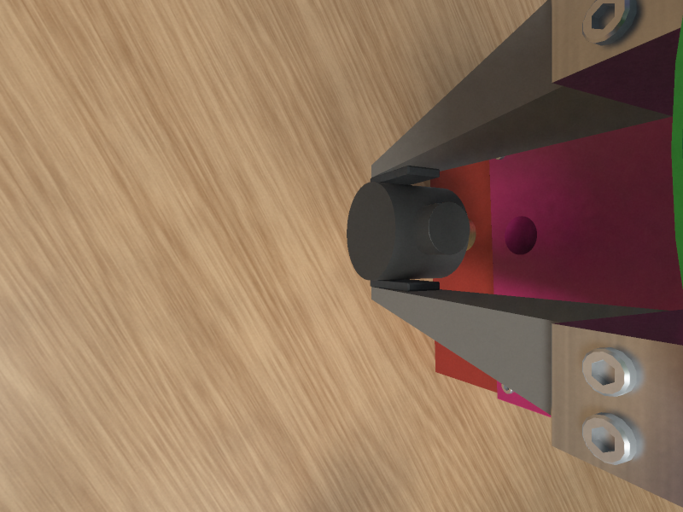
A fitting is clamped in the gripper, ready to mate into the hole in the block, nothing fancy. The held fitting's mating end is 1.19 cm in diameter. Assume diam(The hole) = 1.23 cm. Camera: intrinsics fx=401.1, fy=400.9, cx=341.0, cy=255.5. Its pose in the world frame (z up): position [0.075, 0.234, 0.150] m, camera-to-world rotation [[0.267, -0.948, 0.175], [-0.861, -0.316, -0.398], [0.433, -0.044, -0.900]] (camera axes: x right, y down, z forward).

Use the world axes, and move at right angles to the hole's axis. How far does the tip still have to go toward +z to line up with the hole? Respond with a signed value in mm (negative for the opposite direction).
14.2

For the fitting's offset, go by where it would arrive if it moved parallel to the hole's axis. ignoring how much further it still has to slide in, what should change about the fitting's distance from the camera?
make it closer

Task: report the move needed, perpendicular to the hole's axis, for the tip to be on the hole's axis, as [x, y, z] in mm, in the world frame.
[-1.4, -0.5, 14.2]

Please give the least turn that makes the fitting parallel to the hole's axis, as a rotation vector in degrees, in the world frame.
[0, 0, 0]

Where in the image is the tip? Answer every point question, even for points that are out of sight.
[463, 234]

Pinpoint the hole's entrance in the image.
[520, 235]

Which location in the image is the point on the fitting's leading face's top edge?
[464, 217]

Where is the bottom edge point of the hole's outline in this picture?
[519, 254]

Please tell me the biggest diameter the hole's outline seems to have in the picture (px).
39

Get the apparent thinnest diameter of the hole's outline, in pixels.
32

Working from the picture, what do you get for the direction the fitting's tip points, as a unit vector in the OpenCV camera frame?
[0.90, 0.00, 0.43]

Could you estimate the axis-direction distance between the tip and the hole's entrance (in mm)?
10.2

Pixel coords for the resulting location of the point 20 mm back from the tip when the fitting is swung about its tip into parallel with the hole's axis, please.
[415, 232]

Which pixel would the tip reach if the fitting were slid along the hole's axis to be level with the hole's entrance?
[486, 234]

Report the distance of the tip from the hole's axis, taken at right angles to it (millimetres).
14.2
